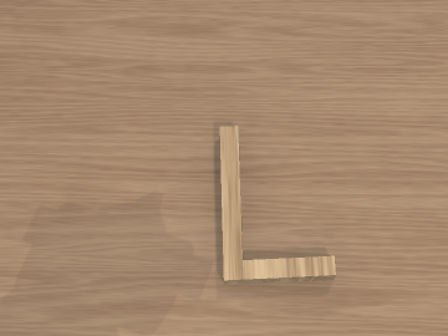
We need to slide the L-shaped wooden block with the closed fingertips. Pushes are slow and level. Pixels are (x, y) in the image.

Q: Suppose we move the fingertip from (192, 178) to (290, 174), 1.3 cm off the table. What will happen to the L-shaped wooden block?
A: It slides, and turns clockwise by about 40° (seen from above).

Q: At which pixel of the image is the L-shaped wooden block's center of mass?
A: (251, 227)

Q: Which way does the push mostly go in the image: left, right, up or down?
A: right
